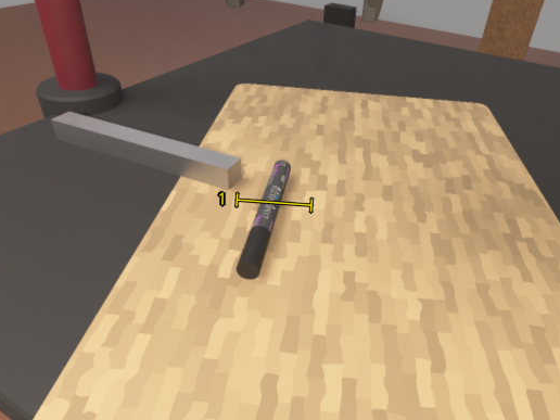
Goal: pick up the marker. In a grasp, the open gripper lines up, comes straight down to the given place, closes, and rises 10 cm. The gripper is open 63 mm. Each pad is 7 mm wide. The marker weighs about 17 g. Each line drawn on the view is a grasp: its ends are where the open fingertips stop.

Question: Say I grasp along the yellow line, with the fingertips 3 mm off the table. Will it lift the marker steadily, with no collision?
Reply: Yes.
